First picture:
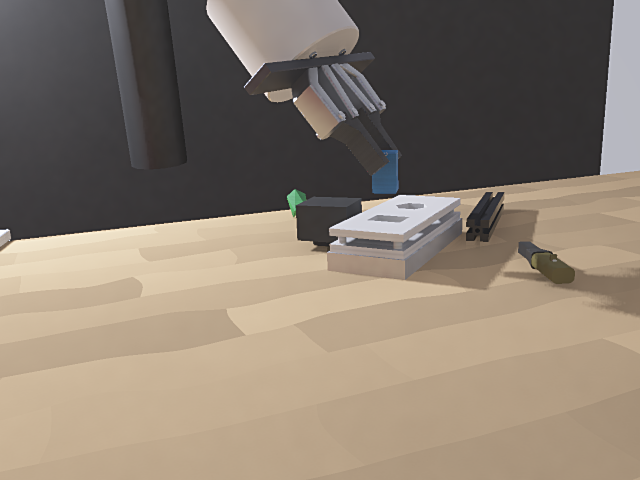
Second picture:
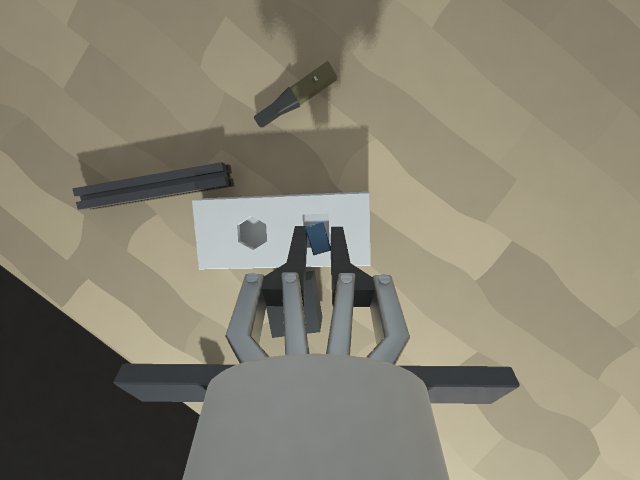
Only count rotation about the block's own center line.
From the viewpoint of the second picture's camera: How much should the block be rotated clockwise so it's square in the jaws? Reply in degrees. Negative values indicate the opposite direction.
17

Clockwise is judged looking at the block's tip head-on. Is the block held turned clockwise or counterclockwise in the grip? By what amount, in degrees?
clockwise, 17°
